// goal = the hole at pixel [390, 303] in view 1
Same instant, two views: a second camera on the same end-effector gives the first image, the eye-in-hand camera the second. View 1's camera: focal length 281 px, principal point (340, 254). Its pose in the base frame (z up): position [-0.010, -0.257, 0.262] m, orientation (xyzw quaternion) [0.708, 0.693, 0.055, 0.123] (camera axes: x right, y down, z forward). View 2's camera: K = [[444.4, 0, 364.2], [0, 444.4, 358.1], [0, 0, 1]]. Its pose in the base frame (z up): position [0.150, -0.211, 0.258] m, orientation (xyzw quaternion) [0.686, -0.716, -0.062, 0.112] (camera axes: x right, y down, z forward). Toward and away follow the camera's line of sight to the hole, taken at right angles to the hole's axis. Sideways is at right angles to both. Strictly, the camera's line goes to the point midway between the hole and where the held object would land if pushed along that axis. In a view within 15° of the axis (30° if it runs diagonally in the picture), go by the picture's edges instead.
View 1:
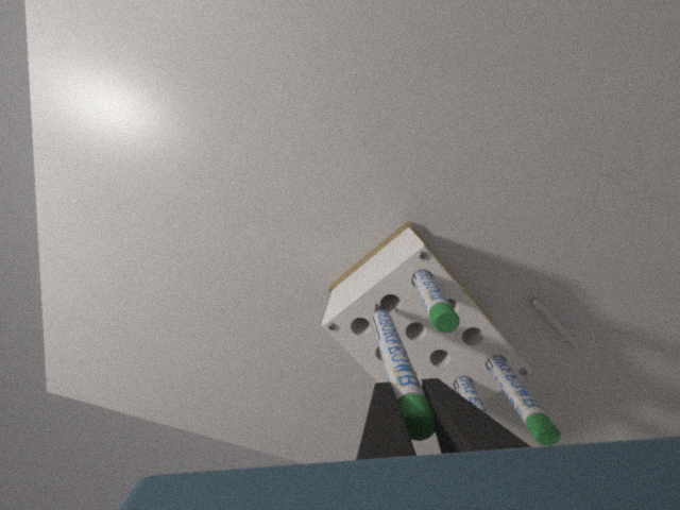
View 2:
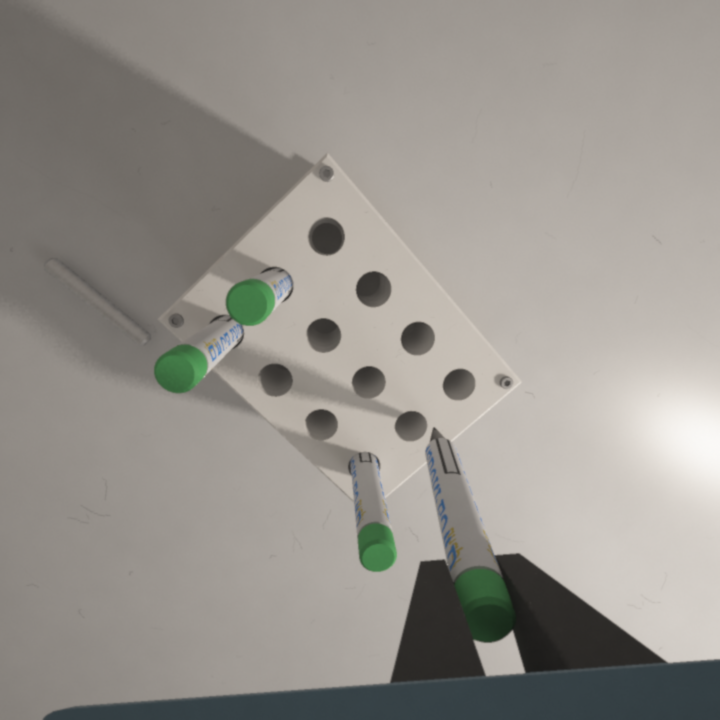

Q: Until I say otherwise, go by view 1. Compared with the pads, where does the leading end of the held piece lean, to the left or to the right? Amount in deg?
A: Left, 2 degrees
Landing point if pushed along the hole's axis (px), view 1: (376, 302)
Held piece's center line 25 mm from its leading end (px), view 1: (382, 321)
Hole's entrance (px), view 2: (411, 426)
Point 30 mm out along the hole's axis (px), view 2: (425, 457)
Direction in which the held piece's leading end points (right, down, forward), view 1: [-0.02, -0.24, 0.97]
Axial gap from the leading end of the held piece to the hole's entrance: 2 mm
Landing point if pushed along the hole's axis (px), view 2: (432, 426)
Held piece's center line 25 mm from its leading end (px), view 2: (441, 455)
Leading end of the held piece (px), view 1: (376, 304)

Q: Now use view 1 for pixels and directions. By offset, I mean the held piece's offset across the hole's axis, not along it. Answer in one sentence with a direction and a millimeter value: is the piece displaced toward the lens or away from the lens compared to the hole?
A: It is displaced 2 mm toward the lens.

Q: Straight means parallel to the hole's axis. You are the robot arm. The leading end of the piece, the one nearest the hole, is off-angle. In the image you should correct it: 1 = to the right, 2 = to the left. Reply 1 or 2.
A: 1

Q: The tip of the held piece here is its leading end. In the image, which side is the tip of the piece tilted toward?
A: Left
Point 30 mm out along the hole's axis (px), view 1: (394, 325)
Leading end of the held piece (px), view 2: (434, 428)

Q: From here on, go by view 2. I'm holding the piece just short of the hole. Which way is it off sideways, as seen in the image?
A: Right.

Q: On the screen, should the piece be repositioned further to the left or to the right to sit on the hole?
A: It should be repositioned further to the left.
